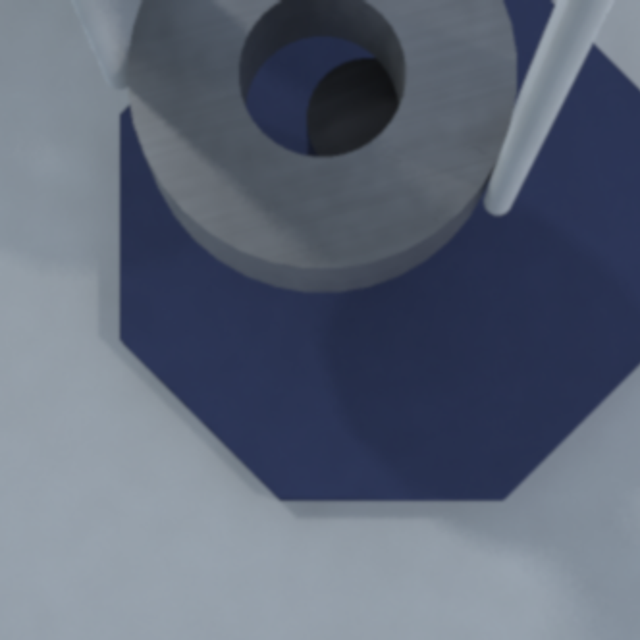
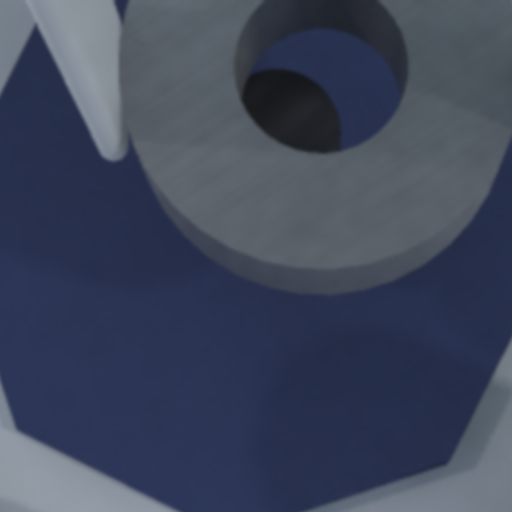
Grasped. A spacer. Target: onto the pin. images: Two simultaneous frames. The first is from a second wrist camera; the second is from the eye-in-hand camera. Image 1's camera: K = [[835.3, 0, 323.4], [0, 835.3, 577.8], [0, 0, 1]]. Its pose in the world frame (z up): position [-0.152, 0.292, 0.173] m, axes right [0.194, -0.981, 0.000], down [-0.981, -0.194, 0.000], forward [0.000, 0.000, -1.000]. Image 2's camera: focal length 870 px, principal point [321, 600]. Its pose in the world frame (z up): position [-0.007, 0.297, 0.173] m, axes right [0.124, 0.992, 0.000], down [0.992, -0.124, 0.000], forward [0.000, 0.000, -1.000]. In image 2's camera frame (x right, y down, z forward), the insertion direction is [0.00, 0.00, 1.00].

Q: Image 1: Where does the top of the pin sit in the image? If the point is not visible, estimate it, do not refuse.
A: [367, 119]
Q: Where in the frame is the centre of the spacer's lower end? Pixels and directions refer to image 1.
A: [322, 113]
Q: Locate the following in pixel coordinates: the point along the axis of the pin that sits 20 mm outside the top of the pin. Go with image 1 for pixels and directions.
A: [375, 37]
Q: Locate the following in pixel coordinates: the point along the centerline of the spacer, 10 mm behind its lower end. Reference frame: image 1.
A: [322, 75]
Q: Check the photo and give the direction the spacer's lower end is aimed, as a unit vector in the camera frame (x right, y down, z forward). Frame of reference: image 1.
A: [0.00, 0.00, 1.00]
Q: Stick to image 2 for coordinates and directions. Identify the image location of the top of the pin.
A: [277, 132]
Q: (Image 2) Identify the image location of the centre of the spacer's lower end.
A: [321, 109]
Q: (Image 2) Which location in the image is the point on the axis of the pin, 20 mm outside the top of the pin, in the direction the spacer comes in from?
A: [269, 49]
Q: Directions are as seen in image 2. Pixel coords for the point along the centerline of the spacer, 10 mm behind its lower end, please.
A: [321, 68]
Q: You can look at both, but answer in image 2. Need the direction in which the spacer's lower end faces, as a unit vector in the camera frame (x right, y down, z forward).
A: [0.00, 0.00, 1.00]
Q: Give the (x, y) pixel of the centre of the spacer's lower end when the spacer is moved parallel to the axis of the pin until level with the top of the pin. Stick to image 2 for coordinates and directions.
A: [321, 116]
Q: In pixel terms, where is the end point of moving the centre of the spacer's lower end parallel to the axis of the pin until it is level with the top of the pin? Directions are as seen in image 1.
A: [322, 120]
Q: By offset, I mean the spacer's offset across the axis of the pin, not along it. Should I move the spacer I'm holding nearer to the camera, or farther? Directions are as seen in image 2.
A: I should move it nearer.
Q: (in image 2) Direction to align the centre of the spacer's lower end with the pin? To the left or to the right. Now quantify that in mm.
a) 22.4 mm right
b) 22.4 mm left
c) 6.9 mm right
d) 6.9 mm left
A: d
